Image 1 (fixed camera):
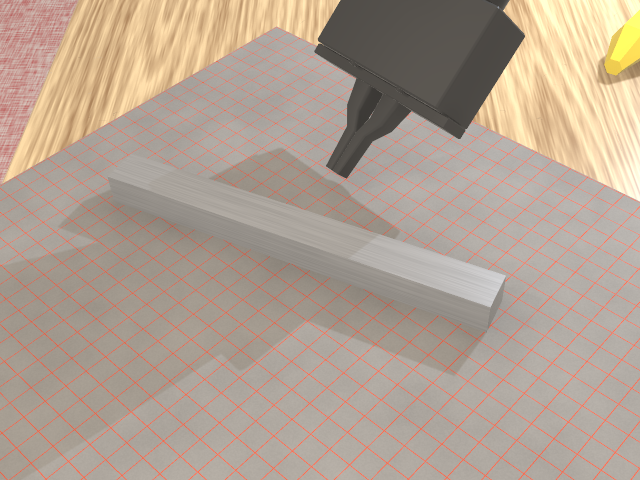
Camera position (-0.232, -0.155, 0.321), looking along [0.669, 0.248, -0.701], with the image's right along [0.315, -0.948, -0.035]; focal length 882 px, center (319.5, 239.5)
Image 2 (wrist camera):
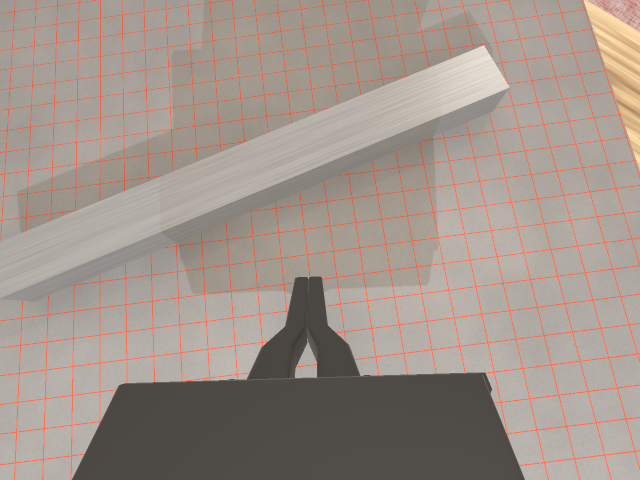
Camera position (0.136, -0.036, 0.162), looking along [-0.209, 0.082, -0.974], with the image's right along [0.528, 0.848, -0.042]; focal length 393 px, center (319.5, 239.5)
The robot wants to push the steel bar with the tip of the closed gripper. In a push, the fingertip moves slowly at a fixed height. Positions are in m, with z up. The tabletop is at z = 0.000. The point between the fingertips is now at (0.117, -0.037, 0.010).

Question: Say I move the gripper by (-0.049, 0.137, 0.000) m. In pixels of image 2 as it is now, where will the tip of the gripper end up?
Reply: (515, 27)

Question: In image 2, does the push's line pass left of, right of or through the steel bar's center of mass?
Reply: Right of it

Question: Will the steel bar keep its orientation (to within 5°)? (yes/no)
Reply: no
